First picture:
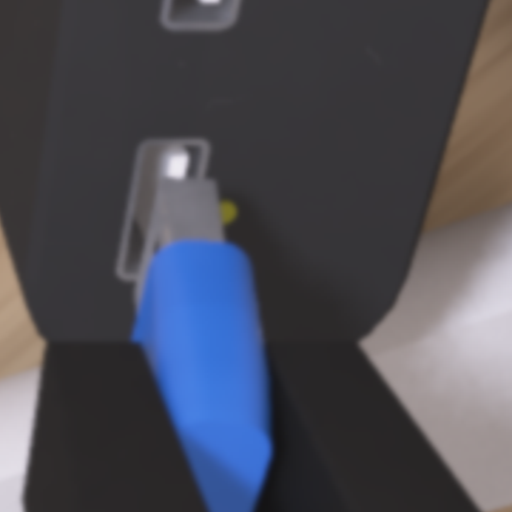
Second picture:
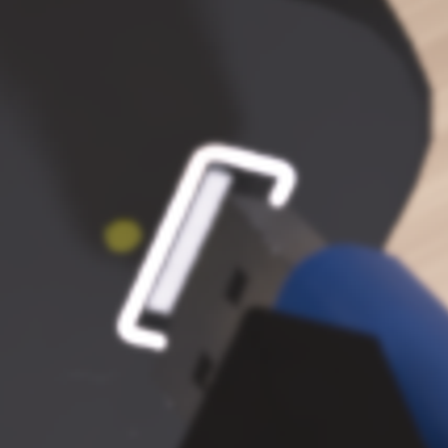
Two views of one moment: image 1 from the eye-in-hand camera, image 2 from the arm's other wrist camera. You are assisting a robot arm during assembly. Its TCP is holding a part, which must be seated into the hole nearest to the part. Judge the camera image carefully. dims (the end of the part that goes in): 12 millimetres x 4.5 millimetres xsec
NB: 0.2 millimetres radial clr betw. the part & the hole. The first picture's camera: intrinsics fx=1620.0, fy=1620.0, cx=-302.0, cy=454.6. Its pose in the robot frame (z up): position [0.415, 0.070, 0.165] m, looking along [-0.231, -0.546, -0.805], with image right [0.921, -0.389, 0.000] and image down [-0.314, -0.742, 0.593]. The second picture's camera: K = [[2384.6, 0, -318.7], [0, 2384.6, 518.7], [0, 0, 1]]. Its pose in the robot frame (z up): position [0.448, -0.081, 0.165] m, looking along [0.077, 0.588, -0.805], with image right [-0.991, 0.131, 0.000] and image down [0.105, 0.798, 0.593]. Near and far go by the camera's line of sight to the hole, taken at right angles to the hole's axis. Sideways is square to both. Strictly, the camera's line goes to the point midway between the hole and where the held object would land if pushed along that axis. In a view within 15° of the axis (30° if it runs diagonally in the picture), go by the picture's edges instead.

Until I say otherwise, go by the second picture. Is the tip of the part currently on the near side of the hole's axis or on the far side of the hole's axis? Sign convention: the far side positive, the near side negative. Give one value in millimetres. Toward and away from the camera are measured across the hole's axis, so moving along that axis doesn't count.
0
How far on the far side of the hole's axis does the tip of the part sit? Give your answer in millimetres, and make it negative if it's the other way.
0
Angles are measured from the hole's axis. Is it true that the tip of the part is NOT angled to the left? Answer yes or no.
no
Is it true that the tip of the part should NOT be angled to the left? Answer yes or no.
yes
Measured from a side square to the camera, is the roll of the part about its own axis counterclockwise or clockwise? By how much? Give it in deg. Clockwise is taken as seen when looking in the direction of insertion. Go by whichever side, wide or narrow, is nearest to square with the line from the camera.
34° counterclockwise
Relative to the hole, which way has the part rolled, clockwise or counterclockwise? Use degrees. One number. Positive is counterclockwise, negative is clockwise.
0
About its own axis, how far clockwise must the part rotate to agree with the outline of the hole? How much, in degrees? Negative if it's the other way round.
0
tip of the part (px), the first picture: [174, 237]
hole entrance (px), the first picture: [161, 211]
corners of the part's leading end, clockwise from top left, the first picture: [160, 174], [217, 178], [187, 296], [134, 292]
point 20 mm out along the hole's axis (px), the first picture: [222, 336]
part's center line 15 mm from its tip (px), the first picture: [185, 351]
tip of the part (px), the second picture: [217, 291]
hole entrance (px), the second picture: [204, 253]
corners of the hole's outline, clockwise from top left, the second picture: [207, 154], [284, 173], [202, 347], [127, 329]
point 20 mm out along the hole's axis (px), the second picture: [271, 443]
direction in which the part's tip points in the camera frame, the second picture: [-0.18, -0.52, 0.84]
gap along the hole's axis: 4 mm
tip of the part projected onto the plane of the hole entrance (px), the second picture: [204, 252]
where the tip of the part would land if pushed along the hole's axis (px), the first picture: [162, 211]
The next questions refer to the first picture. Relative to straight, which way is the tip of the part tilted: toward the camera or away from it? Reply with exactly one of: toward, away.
toward
